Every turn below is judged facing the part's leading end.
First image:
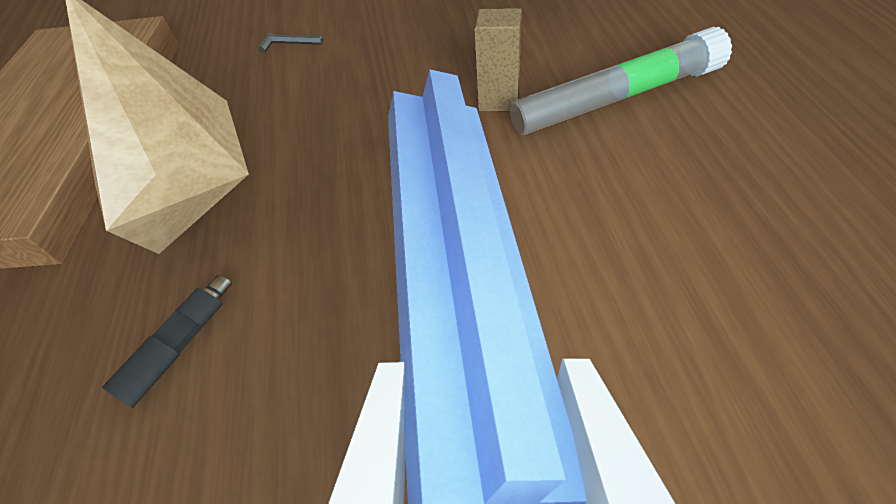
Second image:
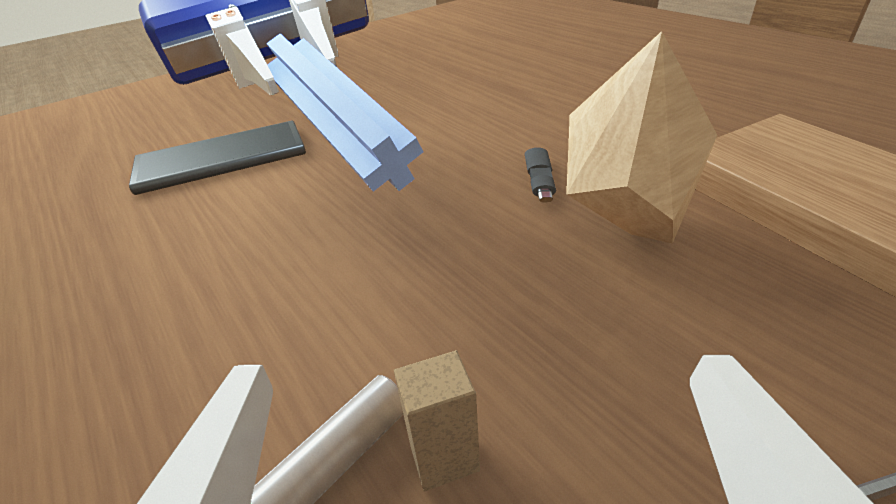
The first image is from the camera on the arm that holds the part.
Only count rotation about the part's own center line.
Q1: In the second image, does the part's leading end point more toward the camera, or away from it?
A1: Toward
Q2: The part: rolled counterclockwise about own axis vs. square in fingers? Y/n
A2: Yes
